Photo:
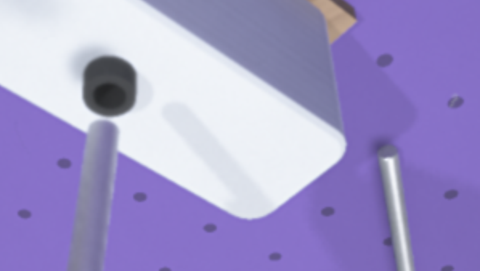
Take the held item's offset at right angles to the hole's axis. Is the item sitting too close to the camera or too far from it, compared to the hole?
Too close

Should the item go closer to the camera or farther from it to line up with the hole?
Farther

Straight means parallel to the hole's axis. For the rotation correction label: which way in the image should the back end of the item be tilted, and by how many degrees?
Right, 3°

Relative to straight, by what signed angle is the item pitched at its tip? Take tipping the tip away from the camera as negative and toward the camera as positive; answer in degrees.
+3°
